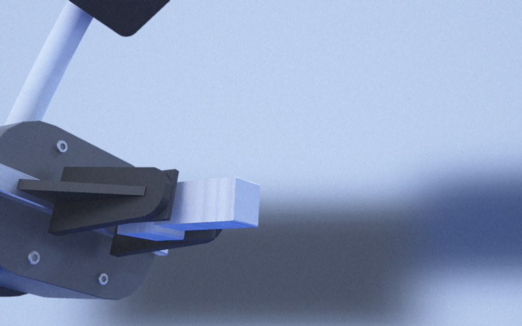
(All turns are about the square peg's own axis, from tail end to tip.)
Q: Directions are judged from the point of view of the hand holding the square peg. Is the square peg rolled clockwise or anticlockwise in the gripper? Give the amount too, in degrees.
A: Clockwise, 8 degrees
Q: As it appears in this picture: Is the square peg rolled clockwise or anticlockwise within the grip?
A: Anticlockwise
